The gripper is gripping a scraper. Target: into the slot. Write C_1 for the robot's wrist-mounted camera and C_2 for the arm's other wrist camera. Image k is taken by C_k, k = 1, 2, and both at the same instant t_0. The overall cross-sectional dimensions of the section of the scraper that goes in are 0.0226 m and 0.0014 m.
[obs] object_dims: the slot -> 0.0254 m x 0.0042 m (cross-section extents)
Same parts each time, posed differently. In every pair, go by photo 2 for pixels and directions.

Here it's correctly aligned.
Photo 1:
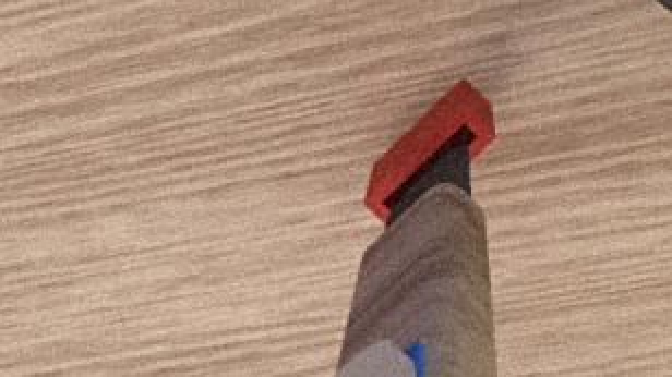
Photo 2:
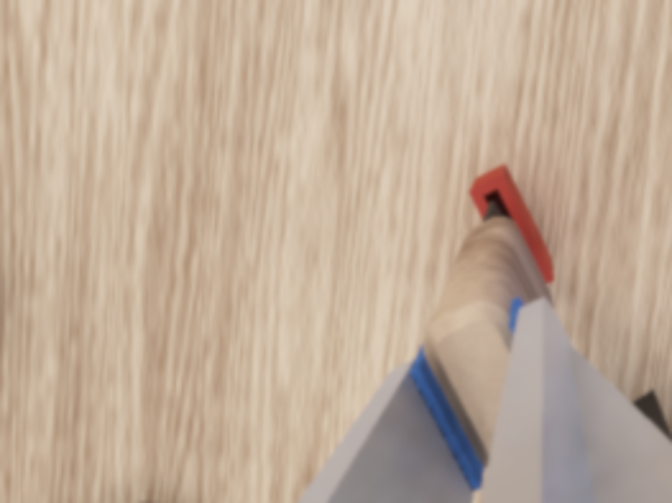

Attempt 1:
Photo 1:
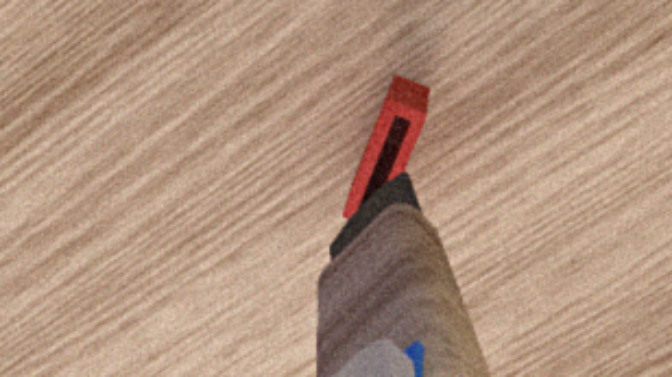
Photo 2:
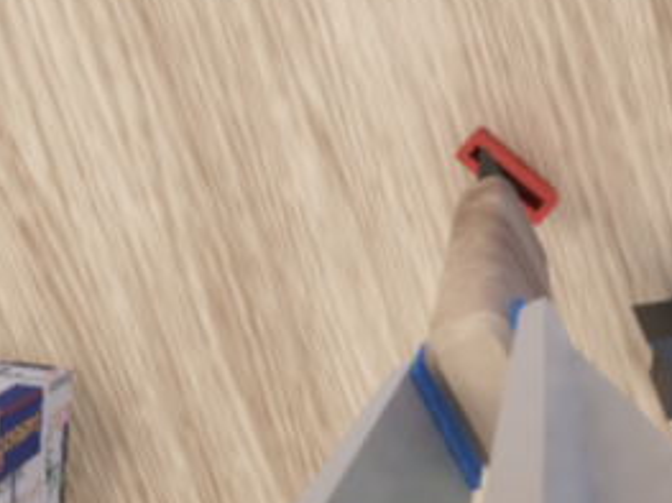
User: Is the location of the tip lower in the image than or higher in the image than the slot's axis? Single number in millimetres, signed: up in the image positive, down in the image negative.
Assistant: 1.9
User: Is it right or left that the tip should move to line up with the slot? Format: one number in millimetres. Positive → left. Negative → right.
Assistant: 0.1
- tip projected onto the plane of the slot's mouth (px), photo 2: (507, 171)
